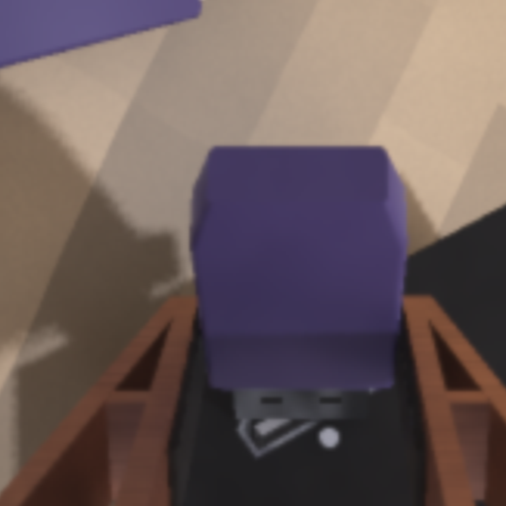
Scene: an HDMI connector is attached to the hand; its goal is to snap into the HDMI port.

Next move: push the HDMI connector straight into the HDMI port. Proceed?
Not yet. Roll the HDMI connector 33° anticlockwise, as seen from its back end. Then push it straight in.

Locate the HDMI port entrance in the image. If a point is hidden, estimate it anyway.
(302, 402)

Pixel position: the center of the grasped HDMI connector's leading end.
(301, 400)

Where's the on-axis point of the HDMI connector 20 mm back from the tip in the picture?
(300, 302)

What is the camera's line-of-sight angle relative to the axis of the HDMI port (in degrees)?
29

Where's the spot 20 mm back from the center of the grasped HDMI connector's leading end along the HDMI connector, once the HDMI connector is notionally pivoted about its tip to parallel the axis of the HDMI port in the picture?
(307, 298)

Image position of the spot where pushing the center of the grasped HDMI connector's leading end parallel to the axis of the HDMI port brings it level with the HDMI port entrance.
(301, 402)
